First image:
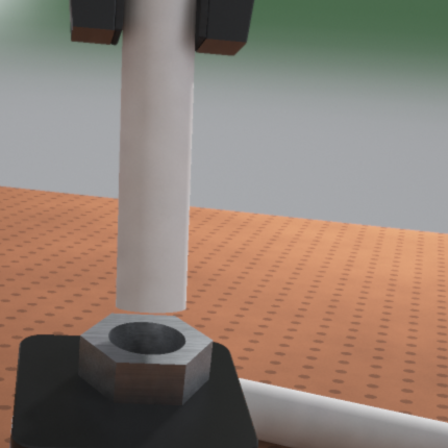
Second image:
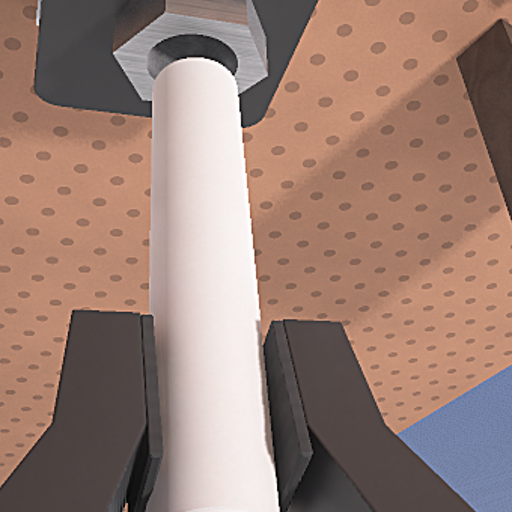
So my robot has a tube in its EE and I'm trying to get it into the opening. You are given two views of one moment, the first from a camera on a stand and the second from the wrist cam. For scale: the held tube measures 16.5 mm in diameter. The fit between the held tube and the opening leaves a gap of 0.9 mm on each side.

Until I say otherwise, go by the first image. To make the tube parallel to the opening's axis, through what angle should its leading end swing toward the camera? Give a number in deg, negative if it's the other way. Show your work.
If it were straight, the tube would be seen about 67° from end-on
It's seen about 81° from end-on
Its tail end leans 81 - 67 = 14° away from the camera, so its leading end points toward the camera
Final answer: -14
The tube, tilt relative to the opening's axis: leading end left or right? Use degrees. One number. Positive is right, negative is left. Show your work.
Leading end at (150, 307)
50 mm back along its center line: (157, 91)
If it were straight, that would be at (168, 96)
The difference has a component of 11.6 px left
At about 4.48 px/mm, that's 11.6 / 4.48 = 2.6 mm
Its tail end leans asin(2.6 / 50) = 3° that way, so its leading end points right
Final answer: +3
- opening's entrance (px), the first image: (147, 337)
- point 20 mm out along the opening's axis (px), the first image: (153, 259)
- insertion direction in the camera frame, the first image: [-0.08, 0.92, 0.38]
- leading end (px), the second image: (195, 92)
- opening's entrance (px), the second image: (192, 64)
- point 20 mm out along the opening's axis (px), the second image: (192, 146)
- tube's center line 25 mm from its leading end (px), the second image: (198, 180)
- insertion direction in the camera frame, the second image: [-0.06, -0.84, 0.53]
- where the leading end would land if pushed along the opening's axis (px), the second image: (195, 62)
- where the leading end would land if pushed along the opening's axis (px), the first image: (148, 336)
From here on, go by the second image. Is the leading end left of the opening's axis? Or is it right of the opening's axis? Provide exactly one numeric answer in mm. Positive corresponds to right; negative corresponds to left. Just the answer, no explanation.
+0.6
